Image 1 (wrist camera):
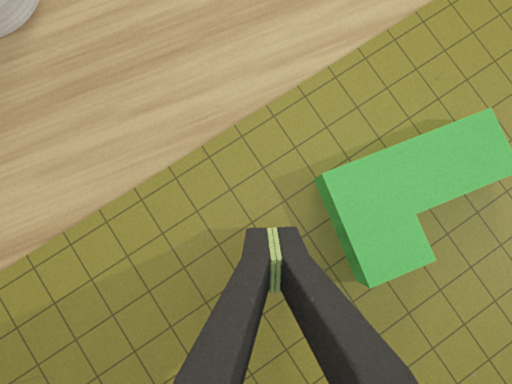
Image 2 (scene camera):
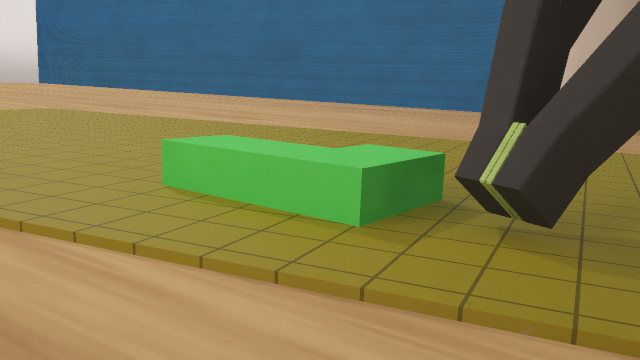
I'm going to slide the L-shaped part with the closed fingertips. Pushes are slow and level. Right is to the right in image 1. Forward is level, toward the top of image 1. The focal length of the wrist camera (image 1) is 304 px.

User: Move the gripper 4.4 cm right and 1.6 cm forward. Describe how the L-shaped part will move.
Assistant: It slides along with almost no turn.

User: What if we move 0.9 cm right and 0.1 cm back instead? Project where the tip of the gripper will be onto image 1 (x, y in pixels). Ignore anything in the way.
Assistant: (294, 247)

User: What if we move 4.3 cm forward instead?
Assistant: (270, 139)

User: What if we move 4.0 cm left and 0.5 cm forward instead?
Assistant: (170, 232)

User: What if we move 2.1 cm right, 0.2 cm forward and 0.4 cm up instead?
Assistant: (326, 240)
